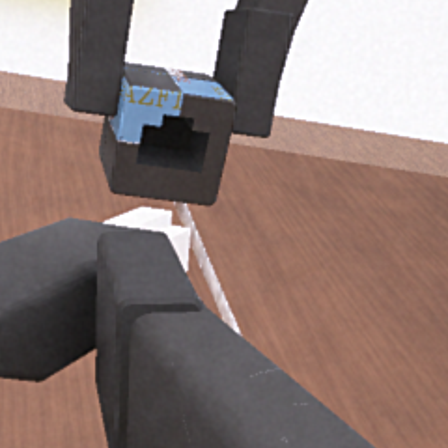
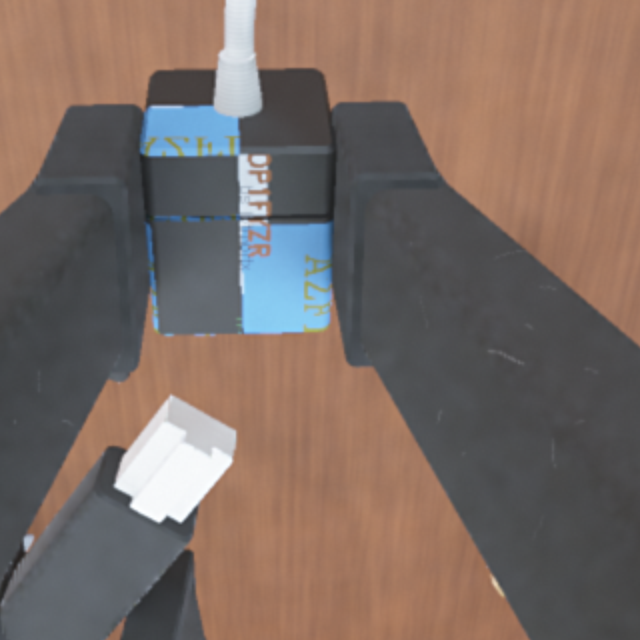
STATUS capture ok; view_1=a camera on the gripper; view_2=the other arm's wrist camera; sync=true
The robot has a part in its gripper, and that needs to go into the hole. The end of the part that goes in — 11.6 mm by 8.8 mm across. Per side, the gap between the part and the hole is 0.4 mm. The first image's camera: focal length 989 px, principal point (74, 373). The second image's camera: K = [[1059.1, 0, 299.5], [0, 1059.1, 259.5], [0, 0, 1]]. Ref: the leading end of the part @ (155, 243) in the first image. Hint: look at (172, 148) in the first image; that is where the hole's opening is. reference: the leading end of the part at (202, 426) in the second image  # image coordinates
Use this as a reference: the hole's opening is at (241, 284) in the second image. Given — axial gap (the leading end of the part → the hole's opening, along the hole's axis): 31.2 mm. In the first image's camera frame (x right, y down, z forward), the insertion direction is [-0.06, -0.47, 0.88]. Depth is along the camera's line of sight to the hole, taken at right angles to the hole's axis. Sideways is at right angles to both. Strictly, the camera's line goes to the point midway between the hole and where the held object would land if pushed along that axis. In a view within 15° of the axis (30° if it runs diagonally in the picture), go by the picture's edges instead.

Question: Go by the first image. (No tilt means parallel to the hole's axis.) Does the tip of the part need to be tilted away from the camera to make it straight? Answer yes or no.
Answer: no

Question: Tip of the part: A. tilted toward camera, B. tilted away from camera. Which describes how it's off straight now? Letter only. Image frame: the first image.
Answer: B

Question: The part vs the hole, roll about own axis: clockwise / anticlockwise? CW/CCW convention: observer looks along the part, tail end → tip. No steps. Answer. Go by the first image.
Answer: Anticlockwise

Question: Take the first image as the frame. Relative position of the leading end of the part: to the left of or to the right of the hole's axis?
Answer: Left

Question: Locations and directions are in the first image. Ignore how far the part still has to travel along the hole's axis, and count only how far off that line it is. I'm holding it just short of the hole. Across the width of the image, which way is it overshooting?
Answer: To the left.

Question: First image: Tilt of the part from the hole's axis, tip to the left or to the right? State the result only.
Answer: Right

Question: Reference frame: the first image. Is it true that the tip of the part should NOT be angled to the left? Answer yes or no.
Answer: no
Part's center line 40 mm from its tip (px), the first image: (19, 307)
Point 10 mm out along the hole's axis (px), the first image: (181, 163)
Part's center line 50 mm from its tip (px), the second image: (45, 621)
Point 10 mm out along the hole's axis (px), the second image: (242, 347)
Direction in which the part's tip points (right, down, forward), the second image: [0.56, -0.71, -0.42]
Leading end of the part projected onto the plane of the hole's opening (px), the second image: (193, 250)
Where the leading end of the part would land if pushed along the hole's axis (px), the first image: (132, 184)

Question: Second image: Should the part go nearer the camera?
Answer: Yes
